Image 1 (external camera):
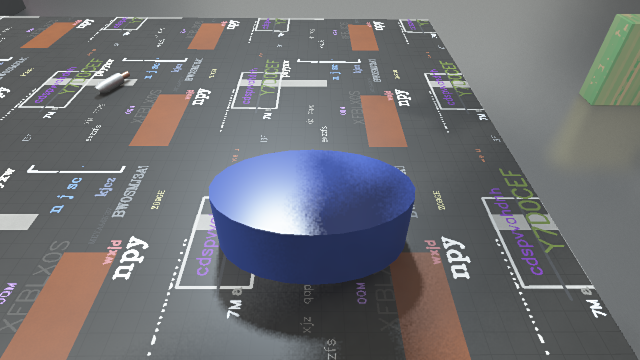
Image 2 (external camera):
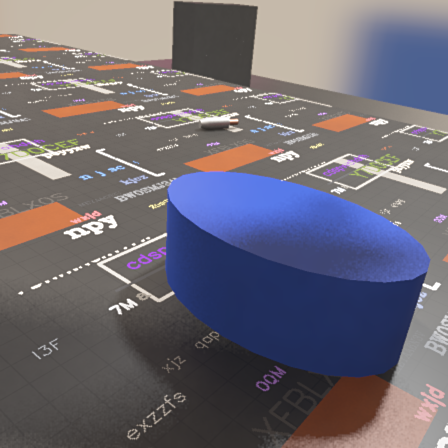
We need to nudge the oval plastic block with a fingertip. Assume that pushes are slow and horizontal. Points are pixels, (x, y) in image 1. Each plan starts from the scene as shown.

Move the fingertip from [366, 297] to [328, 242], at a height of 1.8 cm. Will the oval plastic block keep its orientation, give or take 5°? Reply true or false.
true

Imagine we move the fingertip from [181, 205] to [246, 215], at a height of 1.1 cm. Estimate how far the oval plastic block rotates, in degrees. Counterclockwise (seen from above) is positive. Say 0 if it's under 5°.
0
